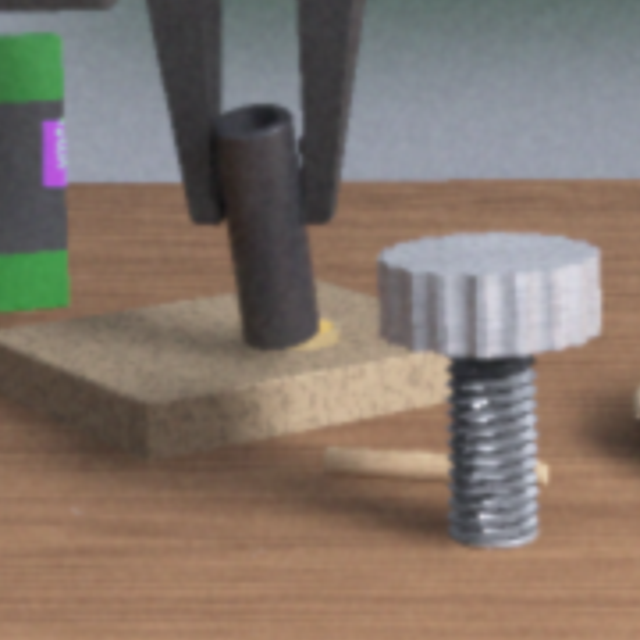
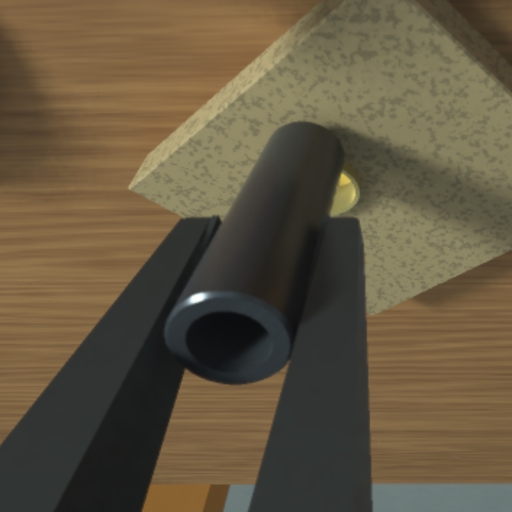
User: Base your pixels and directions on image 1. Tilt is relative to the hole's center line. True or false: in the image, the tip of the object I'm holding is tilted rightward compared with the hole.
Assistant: True

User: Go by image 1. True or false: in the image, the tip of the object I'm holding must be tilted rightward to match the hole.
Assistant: False

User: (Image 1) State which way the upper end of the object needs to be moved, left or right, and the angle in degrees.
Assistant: Right, 6 degrees

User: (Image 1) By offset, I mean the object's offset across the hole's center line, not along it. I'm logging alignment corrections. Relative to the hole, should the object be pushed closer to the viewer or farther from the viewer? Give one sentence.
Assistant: It should be pushed farther from the viewer.

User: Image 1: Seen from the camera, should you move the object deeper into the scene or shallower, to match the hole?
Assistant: Deeper

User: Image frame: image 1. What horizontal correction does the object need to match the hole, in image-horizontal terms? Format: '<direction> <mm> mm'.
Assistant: right 3.5 mm

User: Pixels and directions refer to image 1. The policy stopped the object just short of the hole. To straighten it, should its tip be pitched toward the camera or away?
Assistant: Its tip should be pitched toward the camera.

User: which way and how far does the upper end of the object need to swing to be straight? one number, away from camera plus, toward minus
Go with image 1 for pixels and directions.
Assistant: +16°

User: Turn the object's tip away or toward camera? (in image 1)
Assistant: toward
